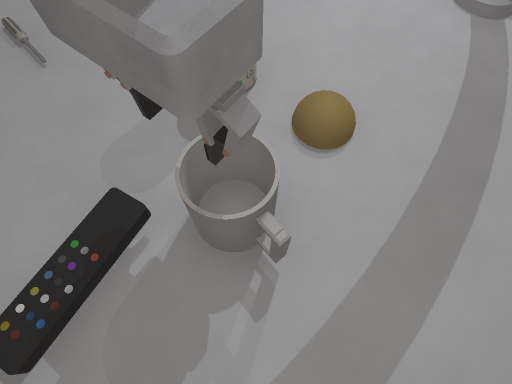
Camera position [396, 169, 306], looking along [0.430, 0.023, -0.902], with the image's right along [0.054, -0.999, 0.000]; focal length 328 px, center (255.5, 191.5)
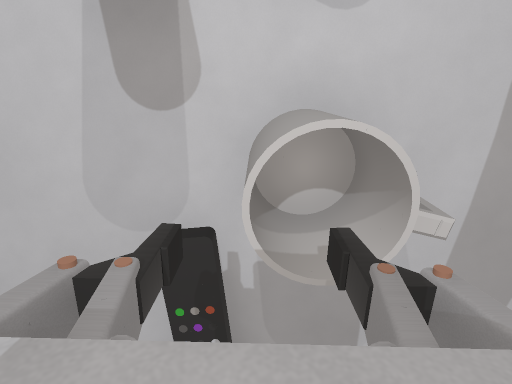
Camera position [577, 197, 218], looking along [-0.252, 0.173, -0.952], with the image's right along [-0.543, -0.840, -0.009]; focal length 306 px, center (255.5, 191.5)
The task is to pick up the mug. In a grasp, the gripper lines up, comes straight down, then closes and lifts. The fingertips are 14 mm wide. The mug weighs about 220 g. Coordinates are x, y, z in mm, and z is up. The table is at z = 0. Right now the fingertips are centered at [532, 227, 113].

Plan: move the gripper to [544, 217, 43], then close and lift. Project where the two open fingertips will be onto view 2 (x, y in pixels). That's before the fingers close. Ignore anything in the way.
[213, 162] and [308, 165]

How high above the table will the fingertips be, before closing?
43 mm

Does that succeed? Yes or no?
Yes

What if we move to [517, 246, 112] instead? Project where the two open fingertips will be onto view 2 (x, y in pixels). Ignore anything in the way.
[169, 292] and [305, 295]

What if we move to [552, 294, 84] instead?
[63, 250] and [176, 253]

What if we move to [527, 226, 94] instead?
[201, 229] and [326, 232]

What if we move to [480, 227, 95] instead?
[258, 307] and [373, 310]
